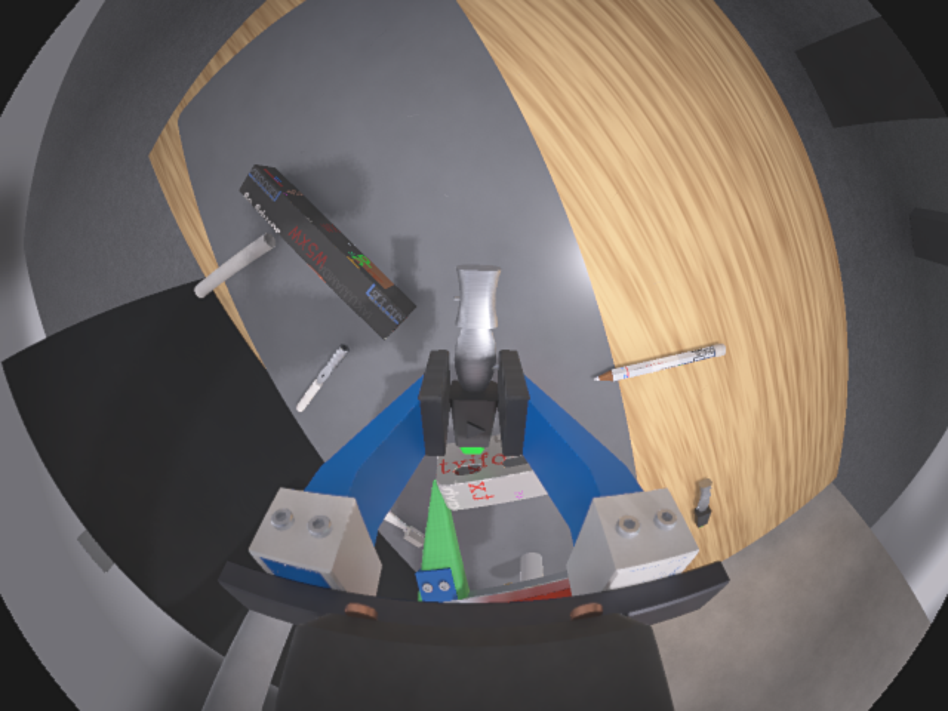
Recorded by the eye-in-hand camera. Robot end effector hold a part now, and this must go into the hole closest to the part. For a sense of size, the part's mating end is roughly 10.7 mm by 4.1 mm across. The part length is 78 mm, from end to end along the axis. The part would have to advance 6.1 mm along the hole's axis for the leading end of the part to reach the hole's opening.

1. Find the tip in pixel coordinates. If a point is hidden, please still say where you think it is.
(471, 451)
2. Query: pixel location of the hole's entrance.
(467, 469)
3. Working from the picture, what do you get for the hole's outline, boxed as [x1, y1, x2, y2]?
[454, 463, 481, 475]
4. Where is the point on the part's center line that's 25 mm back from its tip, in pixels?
(473, 404)
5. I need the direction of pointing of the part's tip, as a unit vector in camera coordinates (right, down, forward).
[-0.03, 0.90, 0.43]
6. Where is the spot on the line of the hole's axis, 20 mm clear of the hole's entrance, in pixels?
(457, 435)
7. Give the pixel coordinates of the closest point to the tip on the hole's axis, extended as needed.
(464, 459)
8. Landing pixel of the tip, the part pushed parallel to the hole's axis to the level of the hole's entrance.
(474, 461)
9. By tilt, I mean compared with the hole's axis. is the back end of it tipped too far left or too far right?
right
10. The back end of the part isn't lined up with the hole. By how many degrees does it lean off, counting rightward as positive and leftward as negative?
+13°
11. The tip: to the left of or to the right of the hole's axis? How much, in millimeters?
4.0 mm right
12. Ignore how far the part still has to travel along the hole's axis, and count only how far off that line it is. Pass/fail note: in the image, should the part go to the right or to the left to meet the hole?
To the left
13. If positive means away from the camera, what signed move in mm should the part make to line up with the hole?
-3.8 mm
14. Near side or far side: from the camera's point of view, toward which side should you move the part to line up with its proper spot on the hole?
Near side
